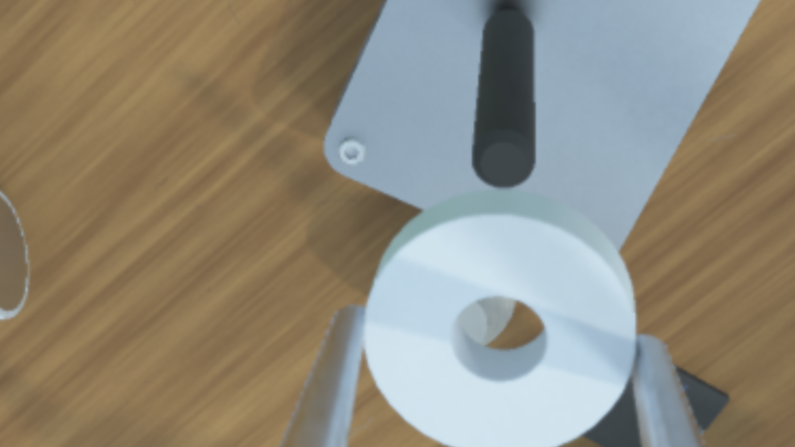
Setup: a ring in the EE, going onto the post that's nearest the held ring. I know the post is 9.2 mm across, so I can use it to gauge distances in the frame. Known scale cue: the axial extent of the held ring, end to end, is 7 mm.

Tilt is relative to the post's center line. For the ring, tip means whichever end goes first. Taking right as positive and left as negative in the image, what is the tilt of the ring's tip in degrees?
2°

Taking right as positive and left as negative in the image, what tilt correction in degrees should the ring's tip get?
-2°

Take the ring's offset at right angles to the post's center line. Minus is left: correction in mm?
-0.6 mm

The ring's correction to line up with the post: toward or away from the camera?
Away

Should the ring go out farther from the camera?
Yes

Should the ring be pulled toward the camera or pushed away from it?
pushed
